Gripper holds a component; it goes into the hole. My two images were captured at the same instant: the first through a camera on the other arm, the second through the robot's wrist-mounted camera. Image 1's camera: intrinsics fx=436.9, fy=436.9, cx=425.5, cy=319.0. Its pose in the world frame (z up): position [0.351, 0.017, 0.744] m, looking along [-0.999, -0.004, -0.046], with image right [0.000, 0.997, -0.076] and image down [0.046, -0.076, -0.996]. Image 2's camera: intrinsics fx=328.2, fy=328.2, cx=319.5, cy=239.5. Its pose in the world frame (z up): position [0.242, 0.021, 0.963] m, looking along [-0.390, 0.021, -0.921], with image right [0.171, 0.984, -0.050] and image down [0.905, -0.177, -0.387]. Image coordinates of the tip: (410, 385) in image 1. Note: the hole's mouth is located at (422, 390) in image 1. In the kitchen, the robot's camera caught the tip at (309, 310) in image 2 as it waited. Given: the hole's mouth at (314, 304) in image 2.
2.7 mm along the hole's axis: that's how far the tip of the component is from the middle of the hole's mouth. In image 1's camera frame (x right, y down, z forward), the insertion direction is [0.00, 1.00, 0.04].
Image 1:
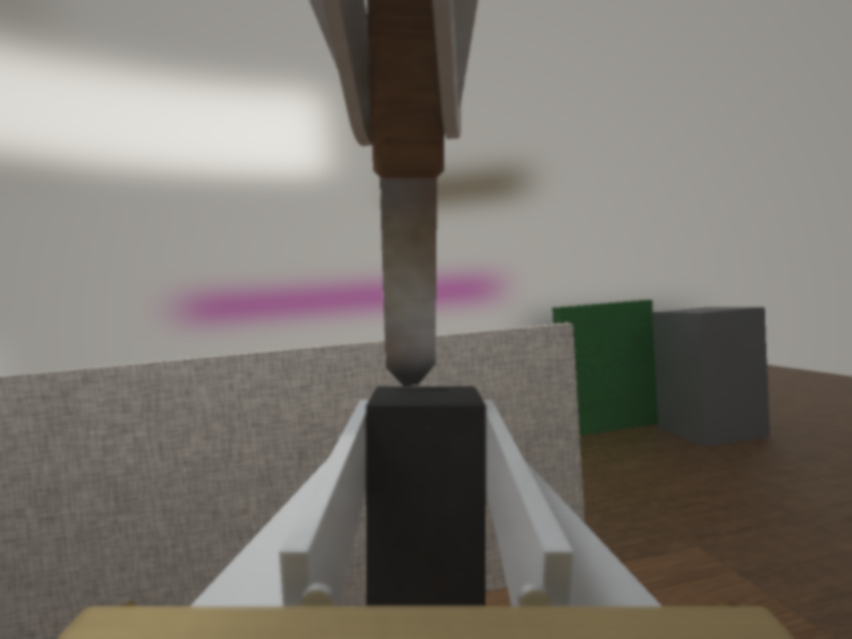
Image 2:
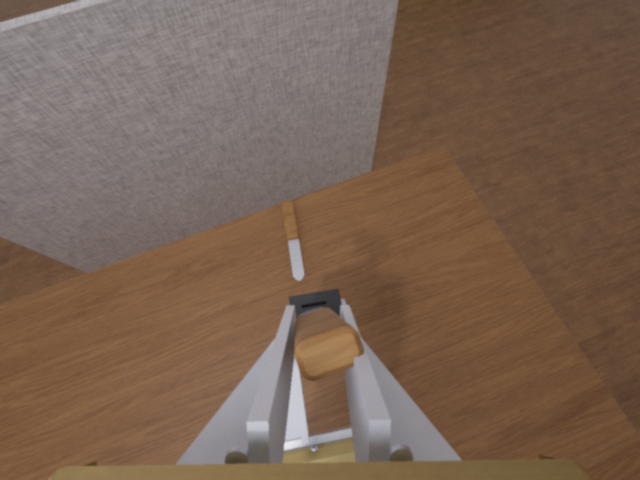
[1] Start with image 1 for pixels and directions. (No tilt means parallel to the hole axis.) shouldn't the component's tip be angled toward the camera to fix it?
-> yes
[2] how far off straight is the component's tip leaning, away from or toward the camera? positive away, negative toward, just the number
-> +17°
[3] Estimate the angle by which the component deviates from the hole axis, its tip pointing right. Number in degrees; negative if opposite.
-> 0
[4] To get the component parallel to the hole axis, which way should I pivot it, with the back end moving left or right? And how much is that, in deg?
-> 0°
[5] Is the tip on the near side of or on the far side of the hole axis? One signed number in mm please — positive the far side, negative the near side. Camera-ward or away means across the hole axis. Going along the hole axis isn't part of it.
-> -4.6
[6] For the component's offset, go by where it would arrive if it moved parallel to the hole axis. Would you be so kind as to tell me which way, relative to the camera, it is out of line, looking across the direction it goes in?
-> Toward the camera
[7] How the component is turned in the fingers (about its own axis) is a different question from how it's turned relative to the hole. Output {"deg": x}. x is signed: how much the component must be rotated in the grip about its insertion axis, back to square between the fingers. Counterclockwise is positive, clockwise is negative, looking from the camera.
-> {"deg": -18}
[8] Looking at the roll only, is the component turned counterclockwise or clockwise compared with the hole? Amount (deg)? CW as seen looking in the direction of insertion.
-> counterclockwise, 10°
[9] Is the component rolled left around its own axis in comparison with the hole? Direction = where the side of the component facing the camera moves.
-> no
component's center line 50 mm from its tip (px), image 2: (313, 318)
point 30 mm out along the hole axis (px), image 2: (314, 294)
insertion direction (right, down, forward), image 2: [-0.02, 0.40, 0.92]
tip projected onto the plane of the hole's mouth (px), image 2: (309, 311)
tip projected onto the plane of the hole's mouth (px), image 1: (410, 392)
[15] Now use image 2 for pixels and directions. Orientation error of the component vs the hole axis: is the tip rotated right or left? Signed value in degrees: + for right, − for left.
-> -3
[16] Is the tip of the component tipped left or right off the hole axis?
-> left
